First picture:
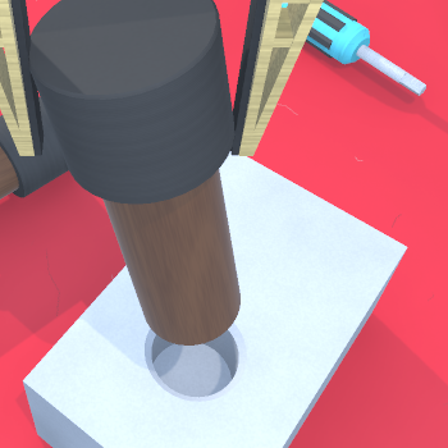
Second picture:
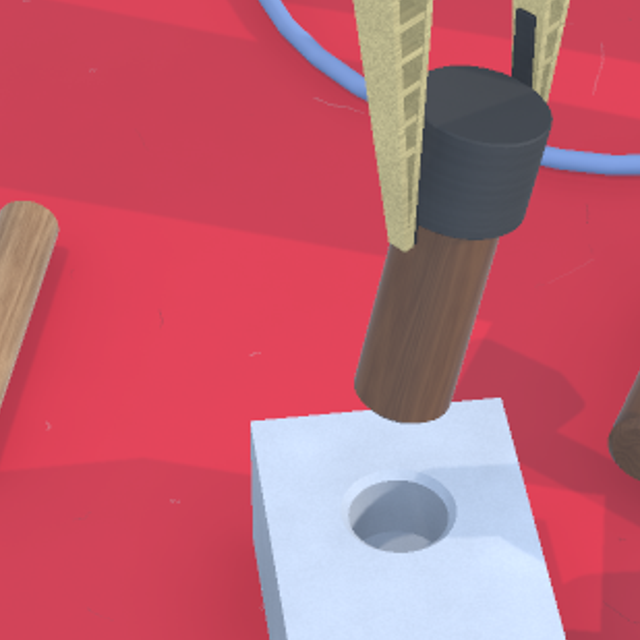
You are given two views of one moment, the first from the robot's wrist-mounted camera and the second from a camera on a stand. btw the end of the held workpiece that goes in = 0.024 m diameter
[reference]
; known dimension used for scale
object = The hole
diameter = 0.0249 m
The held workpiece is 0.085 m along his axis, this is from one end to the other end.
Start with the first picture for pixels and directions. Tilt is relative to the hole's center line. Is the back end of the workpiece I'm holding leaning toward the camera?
No.
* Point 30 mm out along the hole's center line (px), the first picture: (203, 300)
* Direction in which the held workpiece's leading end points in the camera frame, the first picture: [0.20, 0.69, 0.70]
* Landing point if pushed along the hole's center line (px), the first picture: (183, 362)

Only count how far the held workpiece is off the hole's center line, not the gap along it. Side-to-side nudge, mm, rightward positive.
2.7 mm
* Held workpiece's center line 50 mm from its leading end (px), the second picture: (446, 230)
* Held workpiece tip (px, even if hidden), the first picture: (192, 304)
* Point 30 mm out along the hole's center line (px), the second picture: (401, 424)
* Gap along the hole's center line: 34.3 mm
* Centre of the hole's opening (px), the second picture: (398, 510)
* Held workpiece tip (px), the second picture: (400, 397)

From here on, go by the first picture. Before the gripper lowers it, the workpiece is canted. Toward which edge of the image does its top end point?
Left

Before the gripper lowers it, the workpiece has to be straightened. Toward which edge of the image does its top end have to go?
Right
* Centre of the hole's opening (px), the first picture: (195, 350)
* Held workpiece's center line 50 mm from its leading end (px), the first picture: (157, 170)

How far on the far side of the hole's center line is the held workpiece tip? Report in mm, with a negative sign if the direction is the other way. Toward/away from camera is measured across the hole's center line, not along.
-4.1

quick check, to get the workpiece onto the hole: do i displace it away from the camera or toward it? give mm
away from the camera, 4.1 mm
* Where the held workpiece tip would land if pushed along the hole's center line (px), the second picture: (397, 496)
